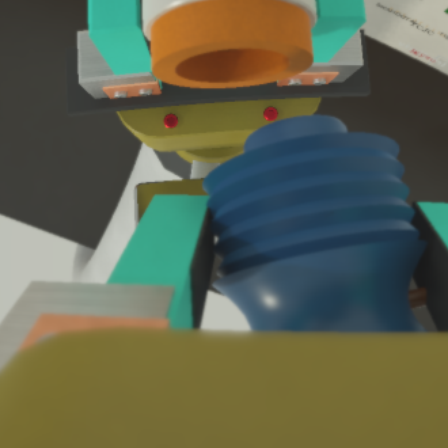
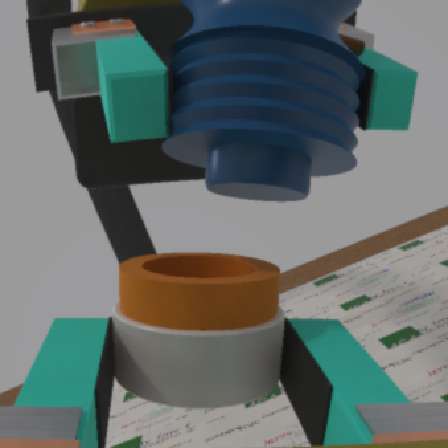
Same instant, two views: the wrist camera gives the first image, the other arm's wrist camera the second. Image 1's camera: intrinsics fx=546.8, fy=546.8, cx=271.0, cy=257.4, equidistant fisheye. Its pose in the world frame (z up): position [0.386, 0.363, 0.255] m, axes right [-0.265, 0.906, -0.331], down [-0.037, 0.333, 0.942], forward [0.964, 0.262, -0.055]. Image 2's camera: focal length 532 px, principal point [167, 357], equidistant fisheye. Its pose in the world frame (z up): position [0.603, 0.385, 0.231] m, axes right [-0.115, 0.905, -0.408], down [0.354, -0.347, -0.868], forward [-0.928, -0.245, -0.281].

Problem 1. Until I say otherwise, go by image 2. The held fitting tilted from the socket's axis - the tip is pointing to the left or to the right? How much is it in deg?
3° left
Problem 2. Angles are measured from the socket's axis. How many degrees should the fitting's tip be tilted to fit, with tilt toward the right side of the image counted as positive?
3°
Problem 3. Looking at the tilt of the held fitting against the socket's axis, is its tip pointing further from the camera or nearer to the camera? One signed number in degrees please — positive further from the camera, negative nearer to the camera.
-13
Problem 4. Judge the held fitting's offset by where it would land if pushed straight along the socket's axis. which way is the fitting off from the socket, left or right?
right
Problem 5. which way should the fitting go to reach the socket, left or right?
left
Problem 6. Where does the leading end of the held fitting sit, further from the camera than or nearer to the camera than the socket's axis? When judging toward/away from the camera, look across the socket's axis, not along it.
Further
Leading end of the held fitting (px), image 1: [294, 135]
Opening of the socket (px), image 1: [232, 67]
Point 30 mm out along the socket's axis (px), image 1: [243, 210]
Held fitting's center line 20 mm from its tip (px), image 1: [313, 229]
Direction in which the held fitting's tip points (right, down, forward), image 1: [-0.18, -0.97, 0.14]
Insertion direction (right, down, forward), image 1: [-0.07, -1.00, -0.06]
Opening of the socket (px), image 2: [199, 265]
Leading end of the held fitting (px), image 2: [257, 193]
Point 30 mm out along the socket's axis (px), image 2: [201, 120]
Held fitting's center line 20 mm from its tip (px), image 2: [262, 101]
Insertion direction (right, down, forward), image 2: [0.00, 0.93, 0.36]
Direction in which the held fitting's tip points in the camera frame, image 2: [-0.08, 0.99, 0.15]
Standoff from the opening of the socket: 15.4 mm
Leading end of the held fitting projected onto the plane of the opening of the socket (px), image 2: [254, 266]
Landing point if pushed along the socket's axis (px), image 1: [288, 64]
